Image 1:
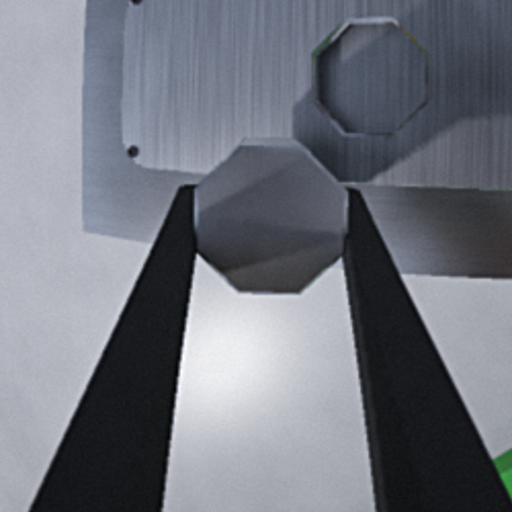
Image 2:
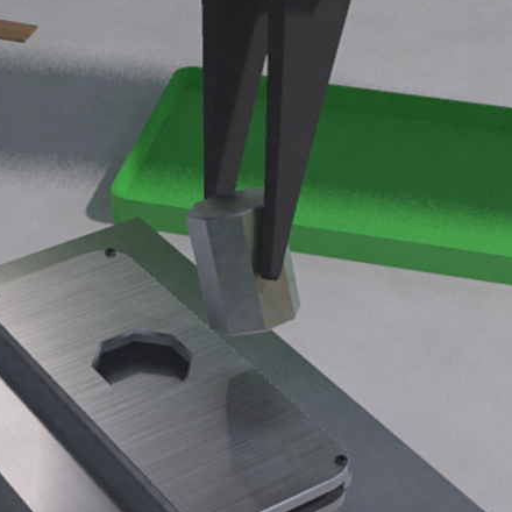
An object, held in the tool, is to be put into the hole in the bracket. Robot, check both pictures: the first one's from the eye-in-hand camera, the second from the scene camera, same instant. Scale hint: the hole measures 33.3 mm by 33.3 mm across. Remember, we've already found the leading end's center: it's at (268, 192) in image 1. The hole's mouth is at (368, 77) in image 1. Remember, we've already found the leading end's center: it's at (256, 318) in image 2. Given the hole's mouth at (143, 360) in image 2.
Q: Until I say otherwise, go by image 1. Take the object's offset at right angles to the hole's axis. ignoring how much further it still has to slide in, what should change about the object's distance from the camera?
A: make it closer
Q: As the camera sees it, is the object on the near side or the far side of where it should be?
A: the far side
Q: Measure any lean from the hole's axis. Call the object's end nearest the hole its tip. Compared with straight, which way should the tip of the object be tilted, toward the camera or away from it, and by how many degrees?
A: Toward the camera, 22°
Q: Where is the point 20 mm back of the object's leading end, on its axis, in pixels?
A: (269, 204)
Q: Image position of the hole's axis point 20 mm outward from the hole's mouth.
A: (353, 73)
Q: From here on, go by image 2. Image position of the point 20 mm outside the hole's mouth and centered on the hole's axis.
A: (143, 316)
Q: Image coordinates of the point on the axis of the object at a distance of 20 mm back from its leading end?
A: (244, 265)
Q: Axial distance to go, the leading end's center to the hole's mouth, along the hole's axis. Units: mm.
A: 20.4 mm
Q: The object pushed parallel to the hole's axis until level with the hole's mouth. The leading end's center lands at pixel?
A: (253, 363)
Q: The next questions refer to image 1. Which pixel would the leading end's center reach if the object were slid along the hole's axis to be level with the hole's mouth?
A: (292, 183)
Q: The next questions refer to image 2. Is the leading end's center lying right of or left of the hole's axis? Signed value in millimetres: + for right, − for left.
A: 40.0
